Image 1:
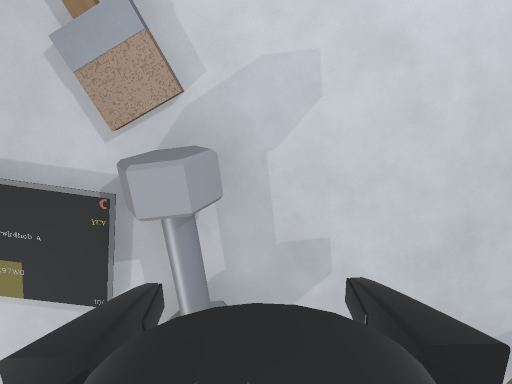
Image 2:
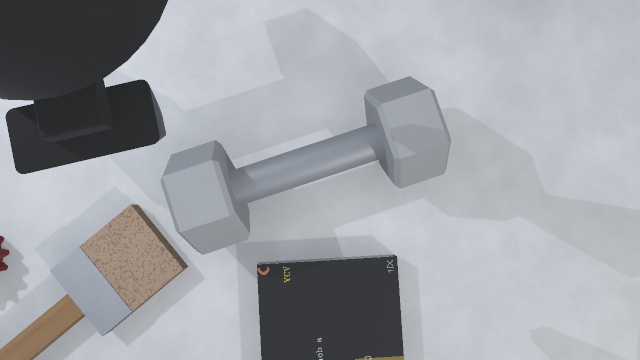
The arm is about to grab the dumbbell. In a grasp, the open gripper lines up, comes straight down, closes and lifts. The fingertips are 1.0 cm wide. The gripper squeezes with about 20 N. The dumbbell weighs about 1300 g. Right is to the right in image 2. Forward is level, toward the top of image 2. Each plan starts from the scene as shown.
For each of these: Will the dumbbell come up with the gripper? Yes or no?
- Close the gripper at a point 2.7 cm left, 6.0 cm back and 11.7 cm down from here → No
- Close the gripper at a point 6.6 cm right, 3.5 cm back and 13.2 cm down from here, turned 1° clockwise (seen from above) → Yes
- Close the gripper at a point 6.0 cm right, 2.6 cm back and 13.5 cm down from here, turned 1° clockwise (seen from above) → Yes
